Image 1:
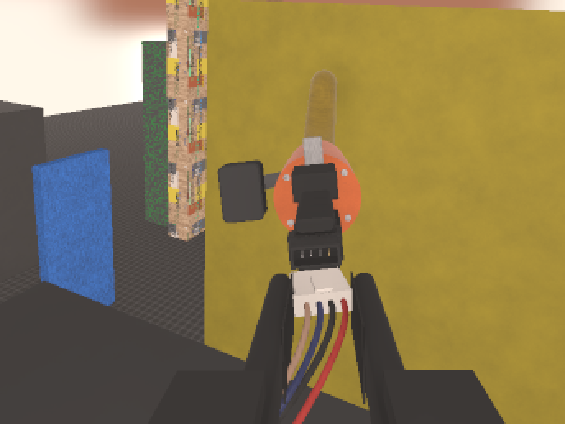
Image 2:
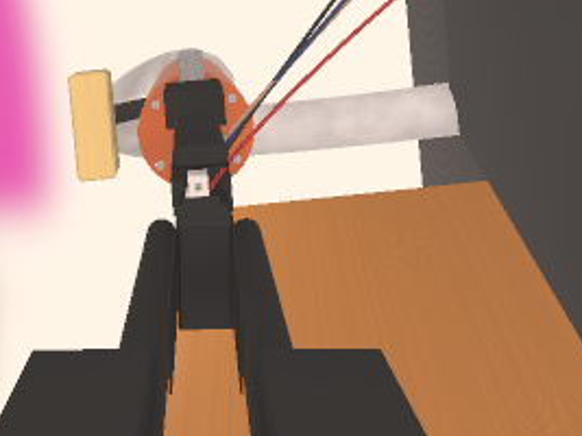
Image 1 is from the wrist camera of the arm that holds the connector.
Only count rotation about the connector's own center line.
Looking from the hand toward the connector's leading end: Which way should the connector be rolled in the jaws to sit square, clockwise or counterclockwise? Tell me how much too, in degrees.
clockwise, 2°
